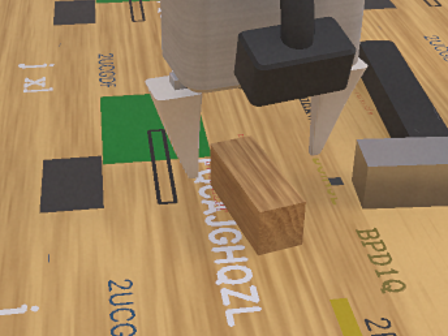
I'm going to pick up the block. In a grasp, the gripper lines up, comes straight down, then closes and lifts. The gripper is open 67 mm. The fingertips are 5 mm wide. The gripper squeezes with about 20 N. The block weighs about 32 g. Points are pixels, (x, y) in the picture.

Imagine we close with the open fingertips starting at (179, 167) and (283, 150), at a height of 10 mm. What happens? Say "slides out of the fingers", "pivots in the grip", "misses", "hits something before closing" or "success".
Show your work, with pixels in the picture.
Way in: clear.
Between the pads: nothing. They close 4 mm to the side of it.
Answer: misses
